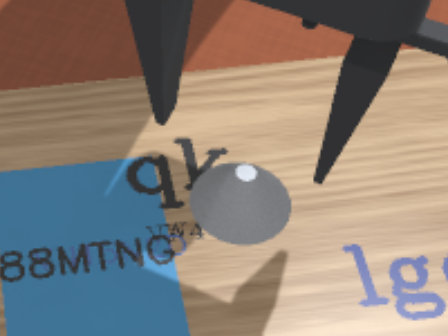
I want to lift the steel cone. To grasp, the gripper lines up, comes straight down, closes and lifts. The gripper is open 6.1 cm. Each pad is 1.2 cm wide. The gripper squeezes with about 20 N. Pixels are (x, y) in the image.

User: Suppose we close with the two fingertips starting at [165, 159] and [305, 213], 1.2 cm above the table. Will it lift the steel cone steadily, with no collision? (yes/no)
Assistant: no
